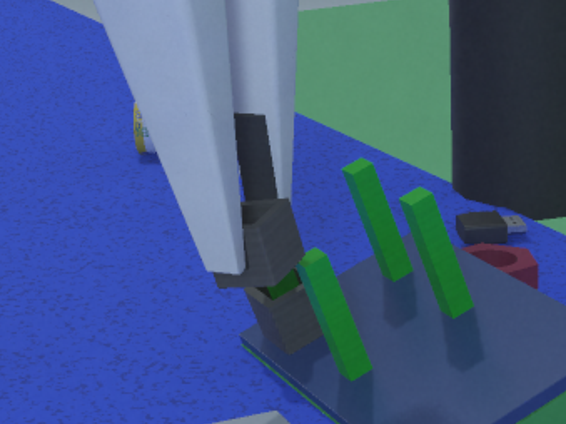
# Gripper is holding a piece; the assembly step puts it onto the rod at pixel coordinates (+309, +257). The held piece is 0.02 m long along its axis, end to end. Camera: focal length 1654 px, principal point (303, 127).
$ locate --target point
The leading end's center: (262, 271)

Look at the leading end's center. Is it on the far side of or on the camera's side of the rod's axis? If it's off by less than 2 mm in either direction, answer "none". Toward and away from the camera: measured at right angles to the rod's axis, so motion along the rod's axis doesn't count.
Camera's side
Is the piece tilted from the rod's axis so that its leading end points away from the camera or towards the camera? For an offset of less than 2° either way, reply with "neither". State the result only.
Towards
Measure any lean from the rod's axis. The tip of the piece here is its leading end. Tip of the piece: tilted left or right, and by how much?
Left by 5°
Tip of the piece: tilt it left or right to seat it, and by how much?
Right by 5°
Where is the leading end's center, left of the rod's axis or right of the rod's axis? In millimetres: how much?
Left, 15.6 mm
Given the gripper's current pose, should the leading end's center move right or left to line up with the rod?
Right
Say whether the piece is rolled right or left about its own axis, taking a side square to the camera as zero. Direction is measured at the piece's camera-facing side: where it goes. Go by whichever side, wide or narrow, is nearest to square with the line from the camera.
Left
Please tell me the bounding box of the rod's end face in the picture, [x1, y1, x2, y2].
[292, 247, 327, 267]
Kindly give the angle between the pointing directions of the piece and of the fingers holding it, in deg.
9°
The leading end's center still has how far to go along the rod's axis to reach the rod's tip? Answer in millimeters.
3.2 mm
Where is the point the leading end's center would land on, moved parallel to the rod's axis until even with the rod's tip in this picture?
(265, 280)
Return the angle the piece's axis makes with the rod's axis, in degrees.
7°
